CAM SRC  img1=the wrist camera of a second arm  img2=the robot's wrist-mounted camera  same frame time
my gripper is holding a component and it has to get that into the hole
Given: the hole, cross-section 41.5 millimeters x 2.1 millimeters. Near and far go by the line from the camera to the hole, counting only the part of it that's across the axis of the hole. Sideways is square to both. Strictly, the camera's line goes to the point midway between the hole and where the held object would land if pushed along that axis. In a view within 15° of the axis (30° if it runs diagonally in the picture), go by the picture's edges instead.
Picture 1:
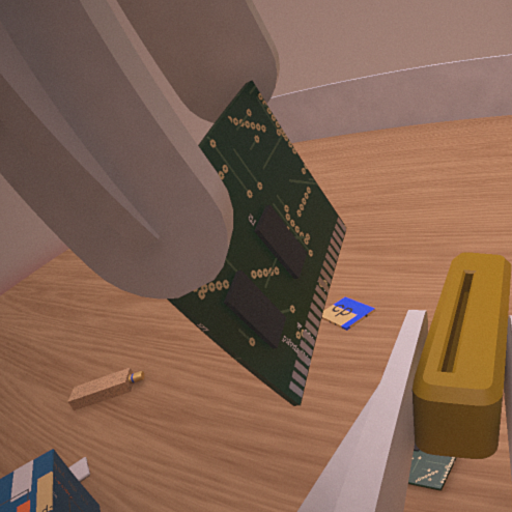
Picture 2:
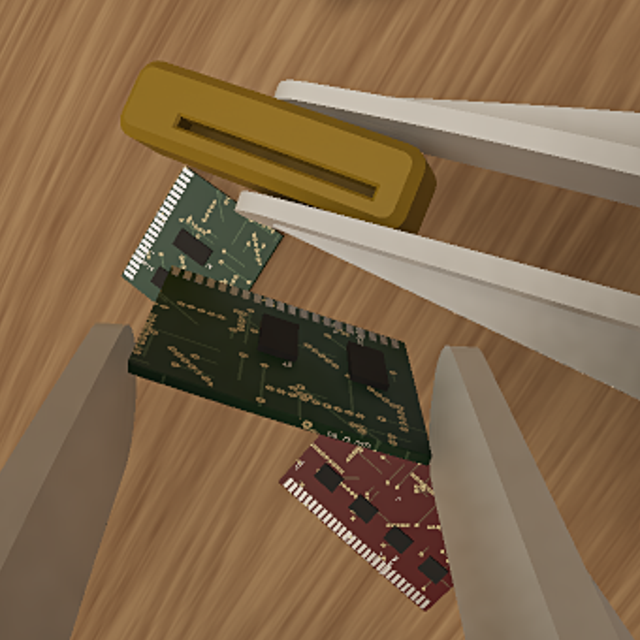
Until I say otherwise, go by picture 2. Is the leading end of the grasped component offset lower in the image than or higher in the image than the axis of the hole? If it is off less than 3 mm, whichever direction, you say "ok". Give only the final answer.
Lower

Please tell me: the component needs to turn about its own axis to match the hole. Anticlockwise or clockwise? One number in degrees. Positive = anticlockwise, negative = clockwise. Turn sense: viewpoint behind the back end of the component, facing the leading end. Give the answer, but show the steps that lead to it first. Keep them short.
Across its leading end, its midline runs from [171, 269] to [401, 345]
Matched to the hole, that would run from [171, 269] to [401, 345]
So it's rolled about 0°
Answer: 0

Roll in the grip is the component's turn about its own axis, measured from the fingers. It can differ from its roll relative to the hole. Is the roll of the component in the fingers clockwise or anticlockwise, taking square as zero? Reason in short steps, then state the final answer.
Across its leading end, its midline runs from [171, 269] to [401, 345]
Square in the fingers, that would run from [166, 300] to [409, 316]
So it's rolled about 15° clockwise
Answer: Clockwise

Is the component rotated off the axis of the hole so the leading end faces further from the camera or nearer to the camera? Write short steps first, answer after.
Leading end at [288, 308]
30 mm back along its center line: [282, 389]
If it were straight, that would be at [221, 288]
The difference has a component of 93.5 px nearer to the camera
At about 7.06 px/mm, that's 93.5 / 7.06 = 13.2 mm
Its back end leans asin(13.2 / 30) = 26° that way, so its leading end points further from the camera
Answer: Further

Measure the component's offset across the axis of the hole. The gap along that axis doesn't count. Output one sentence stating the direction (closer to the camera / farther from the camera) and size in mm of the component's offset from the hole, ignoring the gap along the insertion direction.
The component is 20.3 mm closer to the camera.

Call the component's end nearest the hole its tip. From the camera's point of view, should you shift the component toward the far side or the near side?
The far side

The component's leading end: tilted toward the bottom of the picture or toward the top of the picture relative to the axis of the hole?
Up

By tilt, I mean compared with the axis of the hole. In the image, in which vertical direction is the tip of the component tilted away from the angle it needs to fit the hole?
Up
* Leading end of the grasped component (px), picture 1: [322, 307]
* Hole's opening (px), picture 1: [459, 312]
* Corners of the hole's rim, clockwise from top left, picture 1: [465, 270], [473, 271], [452, 370], [440, 369]
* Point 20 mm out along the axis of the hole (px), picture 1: [463, 226]
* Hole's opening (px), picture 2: [271, 154]
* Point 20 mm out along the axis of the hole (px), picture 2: [232, 123]
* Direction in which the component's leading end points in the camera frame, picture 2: [-0.05, -0.30, 0.95]
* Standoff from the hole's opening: 8.5 mm
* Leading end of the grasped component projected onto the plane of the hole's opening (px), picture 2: [302, 313]
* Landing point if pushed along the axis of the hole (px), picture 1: [326, 344]
